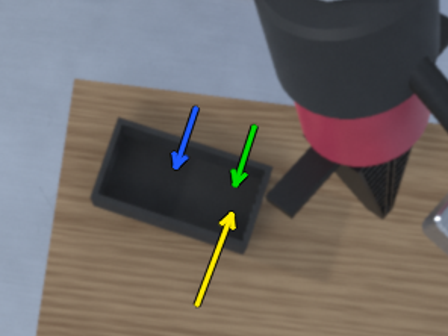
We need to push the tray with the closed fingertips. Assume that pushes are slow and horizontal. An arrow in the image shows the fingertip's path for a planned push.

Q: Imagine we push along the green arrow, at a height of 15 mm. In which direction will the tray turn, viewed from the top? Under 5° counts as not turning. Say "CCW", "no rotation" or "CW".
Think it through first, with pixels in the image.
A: The push goes from (254, 126) to (235, 184).
In the image, it goes mostly down.
The center of mass is at (181, 188).
The push's line passes right of the center of mass.
Pushing down, right of the center of mass, turns it clockwise.
Answer: CW
